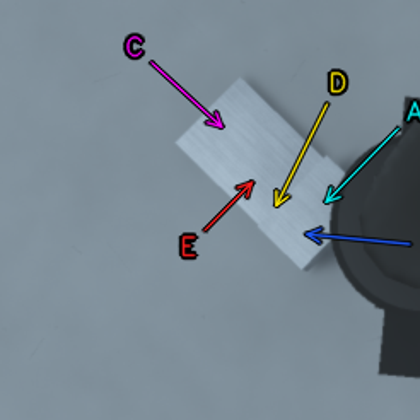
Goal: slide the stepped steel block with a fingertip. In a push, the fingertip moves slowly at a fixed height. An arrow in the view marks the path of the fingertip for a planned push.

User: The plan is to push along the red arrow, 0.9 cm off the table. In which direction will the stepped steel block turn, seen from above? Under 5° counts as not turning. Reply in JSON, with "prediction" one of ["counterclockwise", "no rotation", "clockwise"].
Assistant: {"prediction": "clockwise"}
